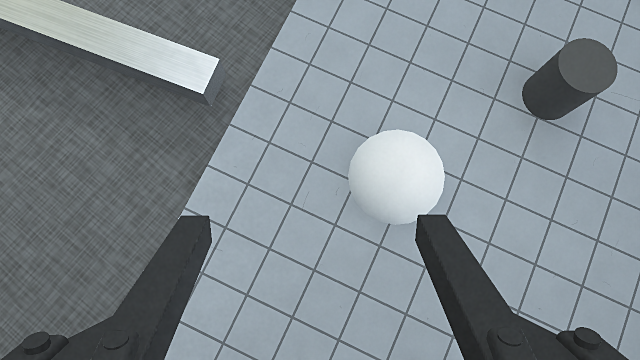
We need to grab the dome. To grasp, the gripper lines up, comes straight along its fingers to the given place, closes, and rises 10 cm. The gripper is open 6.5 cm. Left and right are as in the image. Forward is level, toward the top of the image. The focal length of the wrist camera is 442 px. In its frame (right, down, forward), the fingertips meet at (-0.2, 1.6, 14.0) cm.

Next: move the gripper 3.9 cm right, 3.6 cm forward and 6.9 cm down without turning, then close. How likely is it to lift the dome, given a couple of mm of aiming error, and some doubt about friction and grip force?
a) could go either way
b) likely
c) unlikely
a
